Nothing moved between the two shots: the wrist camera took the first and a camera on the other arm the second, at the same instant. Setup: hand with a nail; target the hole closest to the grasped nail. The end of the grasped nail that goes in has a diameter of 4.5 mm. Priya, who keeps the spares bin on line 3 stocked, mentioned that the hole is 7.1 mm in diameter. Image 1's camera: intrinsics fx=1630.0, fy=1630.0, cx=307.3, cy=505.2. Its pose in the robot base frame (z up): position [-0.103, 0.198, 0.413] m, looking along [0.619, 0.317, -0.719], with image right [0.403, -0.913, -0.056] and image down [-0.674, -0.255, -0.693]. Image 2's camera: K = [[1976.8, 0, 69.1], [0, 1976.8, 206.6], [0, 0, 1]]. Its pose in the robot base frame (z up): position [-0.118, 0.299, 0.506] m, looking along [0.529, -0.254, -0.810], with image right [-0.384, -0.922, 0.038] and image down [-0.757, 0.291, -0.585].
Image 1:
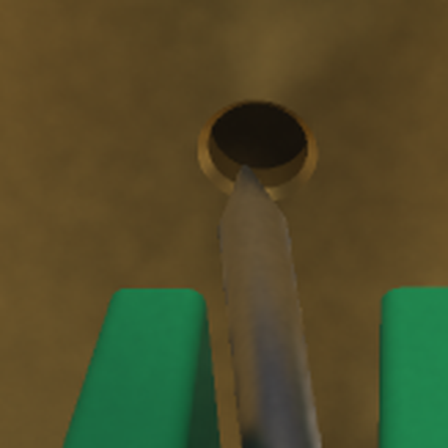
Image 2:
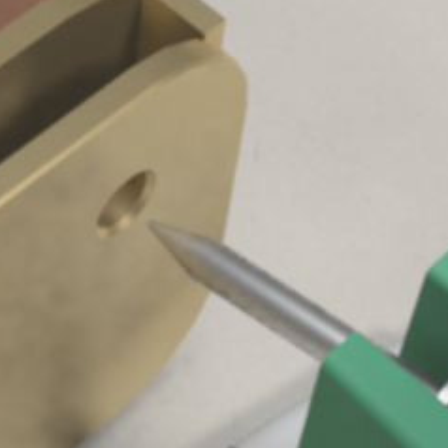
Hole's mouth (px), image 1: x=257, y=152
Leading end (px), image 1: x=245, y=169
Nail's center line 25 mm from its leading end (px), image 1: x=277, y=419
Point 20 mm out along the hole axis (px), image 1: x=237, y=337
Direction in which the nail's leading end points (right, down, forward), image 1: [-0.10, -0.72, 0.69]
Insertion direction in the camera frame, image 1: [0.04, -0.72, 0.69]
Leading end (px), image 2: x=148, y=222
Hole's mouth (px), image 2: x=126, y=204
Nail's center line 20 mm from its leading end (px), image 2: x=318, y=333
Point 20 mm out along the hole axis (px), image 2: x=275, y=329
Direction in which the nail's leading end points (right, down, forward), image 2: [-0.79, -0.52, 0.33]
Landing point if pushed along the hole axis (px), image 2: x=123, y=201
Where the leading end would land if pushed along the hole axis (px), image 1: x=248, y=140
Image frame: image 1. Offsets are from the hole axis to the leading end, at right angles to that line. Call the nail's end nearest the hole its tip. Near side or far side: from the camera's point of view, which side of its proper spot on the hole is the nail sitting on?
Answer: Near side
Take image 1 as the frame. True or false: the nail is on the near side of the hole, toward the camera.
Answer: True
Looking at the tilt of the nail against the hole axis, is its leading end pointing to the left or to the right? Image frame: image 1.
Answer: Left
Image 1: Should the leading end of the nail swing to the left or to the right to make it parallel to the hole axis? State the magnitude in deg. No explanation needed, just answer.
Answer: Right, 8.1°
